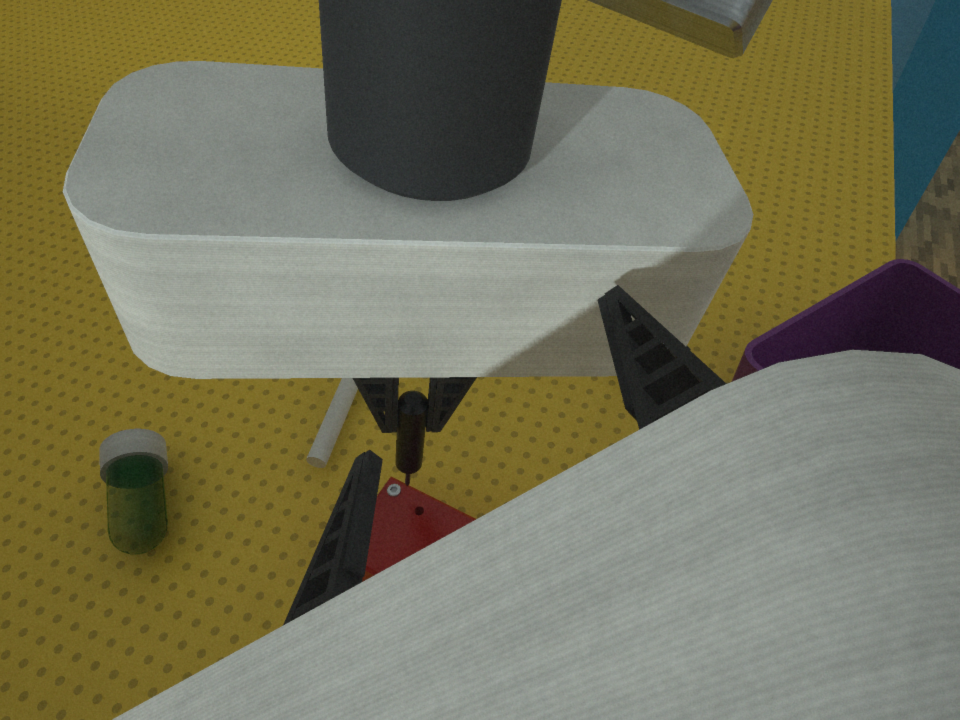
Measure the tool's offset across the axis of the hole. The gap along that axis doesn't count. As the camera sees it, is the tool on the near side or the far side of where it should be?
the far side
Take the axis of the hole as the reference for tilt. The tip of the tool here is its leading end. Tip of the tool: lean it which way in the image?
Right
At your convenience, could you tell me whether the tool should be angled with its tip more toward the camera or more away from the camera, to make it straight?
Toward
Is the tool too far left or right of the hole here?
left
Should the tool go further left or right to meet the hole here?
right
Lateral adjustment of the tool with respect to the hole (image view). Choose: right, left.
Right
